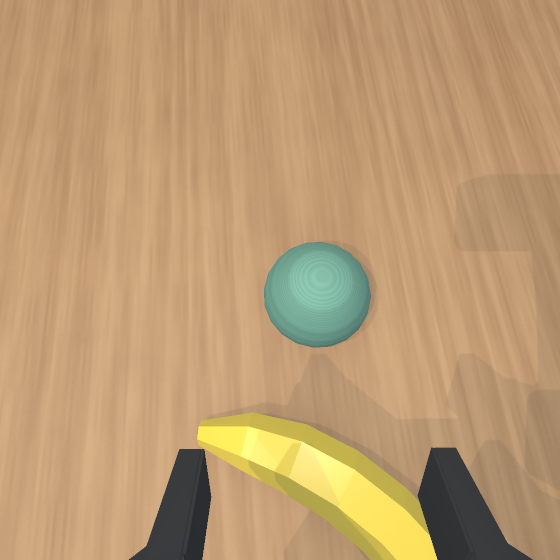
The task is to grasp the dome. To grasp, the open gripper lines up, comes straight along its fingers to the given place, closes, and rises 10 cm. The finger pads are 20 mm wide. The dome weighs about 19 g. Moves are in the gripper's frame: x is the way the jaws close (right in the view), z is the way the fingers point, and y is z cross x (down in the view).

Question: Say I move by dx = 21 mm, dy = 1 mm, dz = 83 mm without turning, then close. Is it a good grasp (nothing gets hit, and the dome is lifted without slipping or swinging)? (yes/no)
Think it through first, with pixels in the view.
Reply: Open fingertips: (283, 302) and (412, 302)
Their height above the table: 8 mm
Way in: a finger hits the dome at (283, 322).
Answer: no
